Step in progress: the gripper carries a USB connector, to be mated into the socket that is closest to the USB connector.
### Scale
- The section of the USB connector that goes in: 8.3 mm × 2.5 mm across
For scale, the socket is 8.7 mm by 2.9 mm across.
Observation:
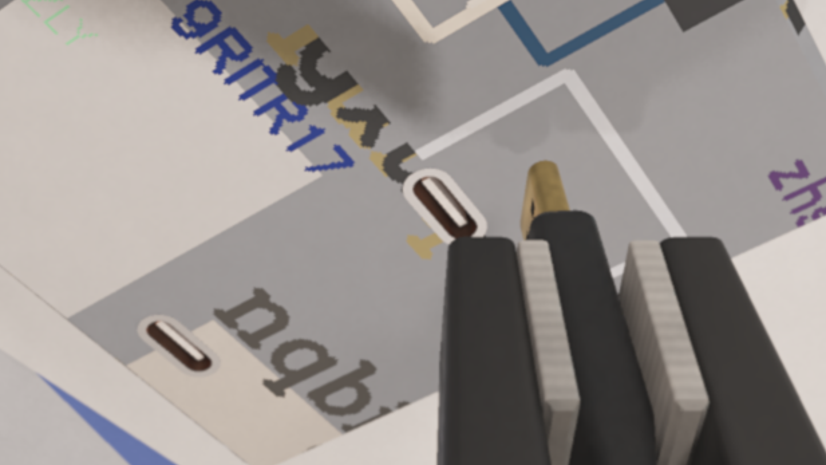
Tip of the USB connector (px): [538, 195]
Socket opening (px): [445, 208]
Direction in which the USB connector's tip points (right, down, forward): [-0.06, -0.71, 0.70]
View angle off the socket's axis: 41.0 degrees
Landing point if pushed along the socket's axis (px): [525, 140]

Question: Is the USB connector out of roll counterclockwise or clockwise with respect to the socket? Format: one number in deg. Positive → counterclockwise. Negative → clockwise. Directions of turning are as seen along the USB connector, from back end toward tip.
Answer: -34.9

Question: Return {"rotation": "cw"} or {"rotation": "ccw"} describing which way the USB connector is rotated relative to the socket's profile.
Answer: {"rotation": "cw"}

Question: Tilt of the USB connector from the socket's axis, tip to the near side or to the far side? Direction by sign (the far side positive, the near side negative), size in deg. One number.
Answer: -4.3

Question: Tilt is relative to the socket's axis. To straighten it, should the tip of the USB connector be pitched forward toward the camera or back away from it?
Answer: The tip should be pitched back away from the camera.

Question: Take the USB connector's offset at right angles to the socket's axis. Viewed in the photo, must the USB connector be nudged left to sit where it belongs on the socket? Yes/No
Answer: Yes

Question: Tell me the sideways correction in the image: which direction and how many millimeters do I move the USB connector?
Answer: Left, 8 mm

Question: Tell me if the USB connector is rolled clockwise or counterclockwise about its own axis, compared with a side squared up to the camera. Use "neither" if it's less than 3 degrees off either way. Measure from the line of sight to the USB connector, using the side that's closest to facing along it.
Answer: Clockwise

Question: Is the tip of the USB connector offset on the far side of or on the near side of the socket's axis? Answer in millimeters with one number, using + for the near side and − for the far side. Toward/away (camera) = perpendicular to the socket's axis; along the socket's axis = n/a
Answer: 6

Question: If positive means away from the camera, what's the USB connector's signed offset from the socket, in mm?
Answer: -6 mm

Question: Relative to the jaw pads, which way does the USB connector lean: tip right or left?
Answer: Left
